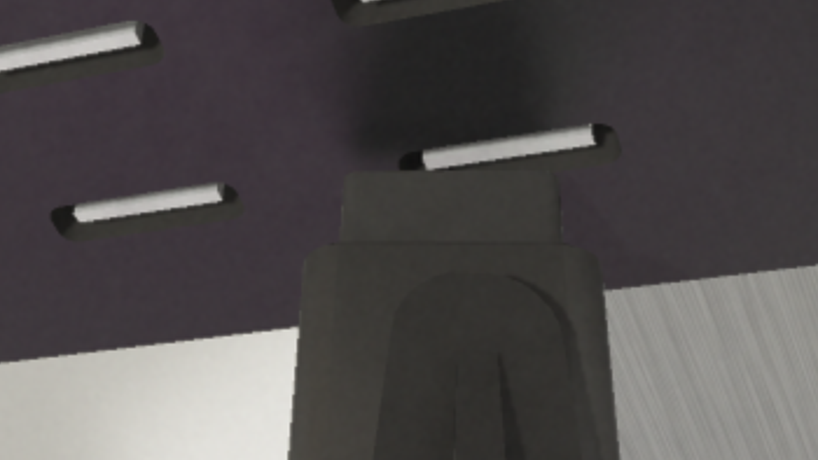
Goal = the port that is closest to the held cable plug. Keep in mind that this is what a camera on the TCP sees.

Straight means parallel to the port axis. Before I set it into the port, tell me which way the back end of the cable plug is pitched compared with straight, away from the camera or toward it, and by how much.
Away from the camera by 2°
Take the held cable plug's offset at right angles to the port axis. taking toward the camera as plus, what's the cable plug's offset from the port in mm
-0.9 mm
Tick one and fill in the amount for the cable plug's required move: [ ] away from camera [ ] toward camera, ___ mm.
Toward camera, 0.9 mm
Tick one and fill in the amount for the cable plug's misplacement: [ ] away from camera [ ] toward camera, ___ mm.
Away from camera, 0.9 mm
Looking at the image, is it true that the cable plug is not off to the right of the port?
Yes
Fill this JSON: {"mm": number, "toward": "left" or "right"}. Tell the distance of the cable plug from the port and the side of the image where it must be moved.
{"mm": 5.2, "toward": "right"}
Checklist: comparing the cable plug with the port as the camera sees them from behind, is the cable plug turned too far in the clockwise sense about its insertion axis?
Yes
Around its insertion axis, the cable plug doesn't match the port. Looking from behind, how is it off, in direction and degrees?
Clockwise by 13°
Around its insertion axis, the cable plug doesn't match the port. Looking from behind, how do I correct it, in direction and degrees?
Counter-clockwise by 13°
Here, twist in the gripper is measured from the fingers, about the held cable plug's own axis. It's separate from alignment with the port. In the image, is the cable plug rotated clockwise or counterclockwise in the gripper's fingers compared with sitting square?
counterclockwise
